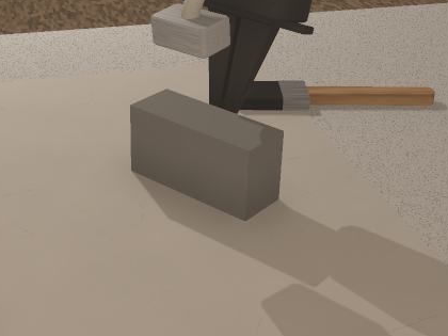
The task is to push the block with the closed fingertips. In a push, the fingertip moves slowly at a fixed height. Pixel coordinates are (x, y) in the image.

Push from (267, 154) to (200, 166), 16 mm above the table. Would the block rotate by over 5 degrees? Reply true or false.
false
